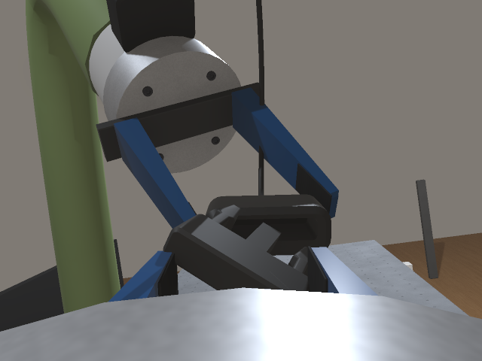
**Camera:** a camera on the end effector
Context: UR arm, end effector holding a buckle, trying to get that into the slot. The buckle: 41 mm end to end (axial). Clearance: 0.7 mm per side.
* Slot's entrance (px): (266, 230)
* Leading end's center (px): (268, 235)
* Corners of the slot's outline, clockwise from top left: (214, 220), (317, 217), (317, 240), (215, 242)
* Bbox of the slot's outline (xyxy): [214, 217, 317, 242]
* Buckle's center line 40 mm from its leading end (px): (230, 278)
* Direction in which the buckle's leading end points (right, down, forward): [0.31, -0.16, 0.94]
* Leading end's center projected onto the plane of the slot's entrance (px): (266, 229)
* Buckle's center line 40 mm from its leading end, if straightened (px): (278, 280)
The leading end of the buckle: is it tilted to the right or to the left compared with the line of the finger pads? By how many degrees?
Right, 18.1°
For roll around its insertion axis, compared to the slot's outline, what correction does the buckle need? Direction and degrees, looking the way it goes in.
Counterclockwise 27.6°
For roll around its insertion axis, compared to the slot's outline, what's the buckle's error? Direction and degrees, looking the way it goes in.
Clockwise 27.6°
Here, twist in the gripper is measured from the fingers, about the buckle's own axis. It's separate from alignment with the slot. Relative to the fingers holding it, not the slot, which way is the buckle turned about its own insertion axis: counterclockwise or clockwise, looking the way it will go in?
Clockwise
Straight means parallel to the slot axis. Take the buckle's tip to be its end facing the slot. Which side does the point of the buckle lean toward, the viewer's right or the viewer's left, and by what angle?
The viewer's right, 17.7°
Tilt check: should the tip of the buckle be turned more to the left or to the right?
left
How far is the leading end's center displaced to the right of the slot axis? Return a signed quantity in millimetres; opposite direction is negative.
0.2
